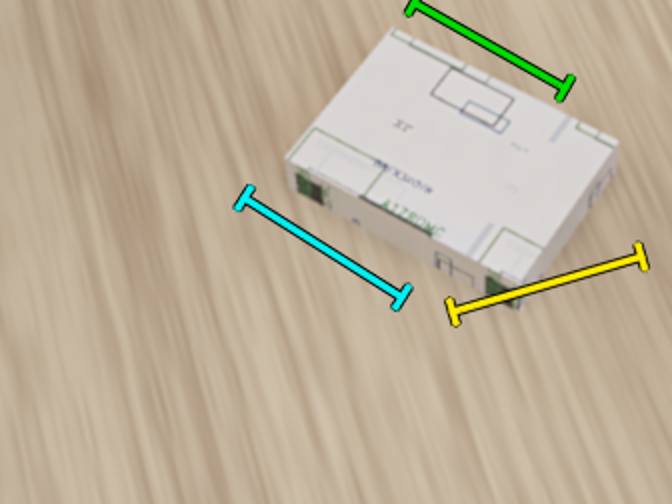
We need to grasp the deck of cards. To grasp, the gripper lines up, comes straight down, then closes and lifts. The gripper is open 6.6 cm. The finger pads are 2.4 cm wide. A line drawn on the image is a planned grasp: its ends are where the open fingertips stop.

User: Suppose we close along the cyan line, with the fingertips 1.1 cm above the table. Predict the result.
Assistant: The fingers miss it, and close on air.
